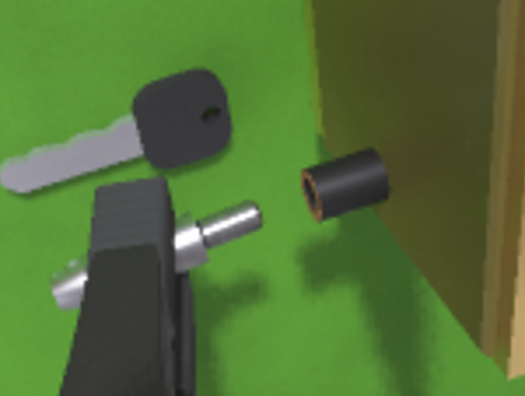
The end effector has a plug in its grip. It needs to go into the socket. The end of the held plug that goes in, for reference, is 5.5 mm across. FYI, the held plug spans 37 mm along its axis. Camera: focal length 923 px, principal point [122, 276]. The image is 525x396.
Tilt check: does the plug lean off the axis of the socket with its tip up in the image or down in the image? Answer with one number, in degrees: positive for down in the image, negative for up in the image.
-4
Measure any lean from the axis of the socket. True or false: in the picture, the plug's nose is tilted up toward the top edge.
True
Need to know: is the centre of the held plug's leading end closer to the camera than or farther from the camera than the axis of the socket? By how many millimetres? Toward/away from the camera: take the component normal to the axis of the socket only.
Unclear from this view: probably between 4 mm closer and 7 mm farther. A closer look or another angle would help.
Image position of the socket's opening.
[310, 195]
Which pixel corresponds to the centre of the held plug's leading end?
[259, 212]
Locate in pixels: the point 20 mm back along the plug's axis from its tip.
[149, 256]
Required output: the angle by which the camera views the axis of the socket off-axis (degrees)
76
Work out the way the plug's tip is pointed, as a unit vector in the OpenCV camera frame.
[0.93, -0.37, -0.03]
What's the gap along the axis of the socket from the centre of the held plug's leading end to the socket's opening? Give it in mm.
9 mm
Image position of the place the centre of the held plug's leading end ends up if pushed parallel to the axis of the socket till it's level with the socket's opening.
[310, 196]
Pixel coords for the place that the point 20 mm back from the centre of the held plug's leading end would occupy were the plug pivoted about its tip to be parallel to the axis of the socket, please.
[147, 248]
